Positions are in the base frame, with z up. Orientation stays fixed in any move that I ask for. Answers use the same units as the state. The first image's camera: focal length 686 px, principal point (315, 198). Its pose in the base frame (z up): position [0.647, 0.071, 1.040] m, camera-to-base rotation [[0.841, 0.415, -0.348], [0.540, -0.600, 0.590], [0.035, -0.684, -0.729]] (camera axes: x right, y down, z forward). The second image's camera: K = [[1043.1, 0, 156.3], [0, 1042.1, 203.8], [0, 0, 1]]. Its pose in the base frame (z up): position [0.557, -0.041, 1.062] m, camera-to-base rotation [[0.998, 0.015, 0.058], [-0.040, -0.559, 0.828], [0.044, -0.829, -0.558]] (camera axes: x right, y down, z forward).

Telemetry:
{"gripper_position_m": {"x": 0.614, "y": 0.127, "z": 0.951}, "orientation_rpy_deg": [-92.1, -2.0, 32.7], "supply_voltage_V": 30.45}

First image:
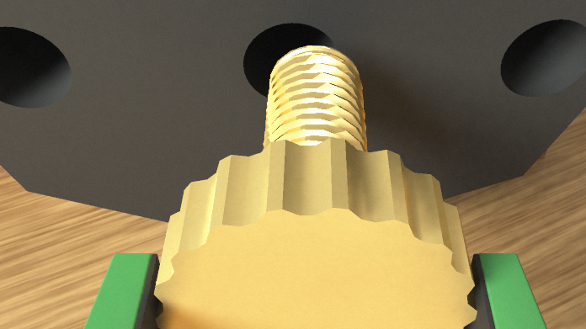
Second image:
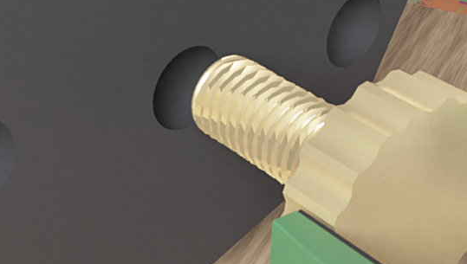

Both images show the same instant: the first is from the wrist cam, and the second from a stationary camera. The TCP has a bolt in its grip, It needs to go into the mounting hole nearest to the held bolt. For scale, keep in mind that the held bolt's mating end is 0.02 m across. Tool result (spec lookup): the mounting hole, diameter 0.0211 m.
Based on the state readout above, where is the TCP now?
{"x": 0.614, "y": 0.127, "z": 0.951}
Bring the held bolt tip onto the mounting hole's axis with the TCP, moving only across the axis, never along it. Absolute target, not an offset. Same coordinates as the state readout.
{"x": 0.610, "y": 0.124, "z": 0.951}
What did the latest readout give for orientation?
[-92.1, -2.0, 32.7]
